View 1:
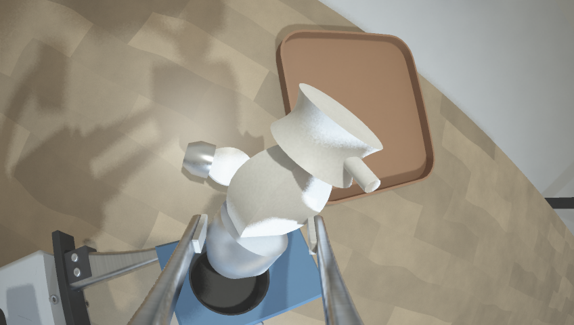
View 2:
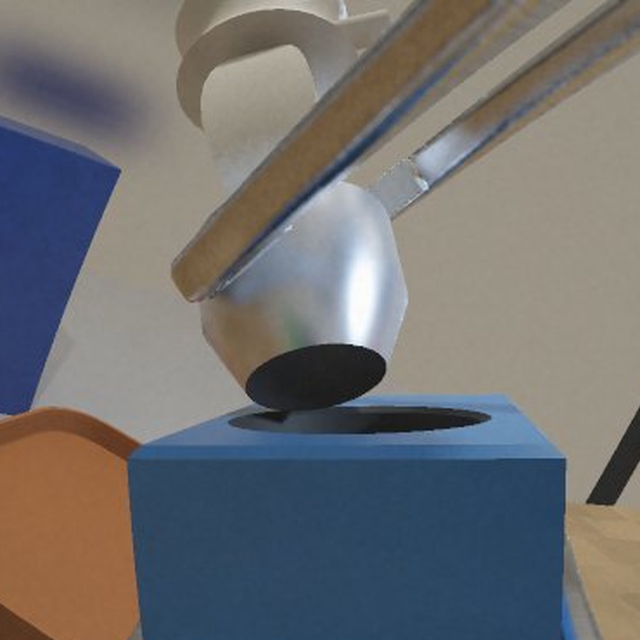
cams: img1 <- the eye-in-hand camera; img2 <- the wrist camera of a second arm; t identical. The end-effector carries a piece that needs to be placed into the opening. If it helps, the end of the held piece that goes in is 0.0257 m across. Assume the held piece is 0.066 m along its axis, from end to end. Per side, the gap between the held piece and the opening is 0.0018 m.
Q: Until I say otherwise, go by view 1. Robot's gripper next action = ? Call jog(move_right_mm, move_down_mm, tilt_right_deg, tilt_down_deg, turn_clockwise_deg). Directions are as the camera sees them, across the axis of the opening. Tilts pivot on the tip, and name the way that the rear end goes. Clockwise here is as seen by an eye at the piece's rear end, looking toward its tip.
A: jog(1.5, 4.9, -19, 23, 0)
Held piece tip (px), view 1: [227, 259]
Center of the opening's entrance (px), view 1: [229, 275]
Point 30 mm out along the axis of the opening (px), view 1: [241, 252]
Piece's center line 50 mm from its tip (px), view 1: [309, 157]
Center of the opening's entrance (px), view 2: [359, 417]
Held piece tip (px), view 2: [316, 379]
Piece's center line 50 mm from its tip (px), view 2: [270, 90]
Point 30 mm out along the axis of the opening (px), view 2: [357, 162]
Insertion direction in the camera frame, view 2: [0.01, 0.99, 0.10]
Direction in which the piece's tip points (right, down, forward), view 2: [0.21, 0.90, -0.38]
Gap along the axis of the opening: 0.0044 m
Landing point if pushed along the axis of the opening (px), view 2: [317, 417]
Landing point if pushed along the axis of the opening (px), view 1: [226, 262]
